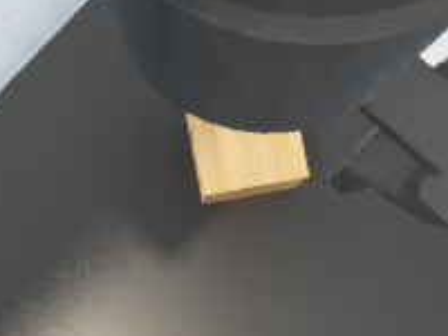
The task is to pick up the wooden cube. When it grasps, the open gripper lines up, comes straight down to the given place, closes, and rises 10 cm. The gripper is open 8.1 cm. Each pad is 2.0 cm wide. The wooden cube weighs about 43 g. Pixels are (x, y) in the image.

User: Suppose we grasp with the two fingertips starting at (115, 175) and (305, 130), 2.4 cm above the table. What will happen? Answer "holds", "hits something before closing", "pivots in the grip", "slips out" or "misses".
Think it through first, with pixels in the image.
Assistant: Way in: clear.
The fingers overlap it by 1.8 cm from their tips.
Width at the pads: 4.0 cm
Once gripped, the pads press on it head-on.
Weight: about 43 g
Center of mass: (242, 142), 0.1 cm horizontally from the middle of where it's gripped
The pads can hold that.
Answer: holds
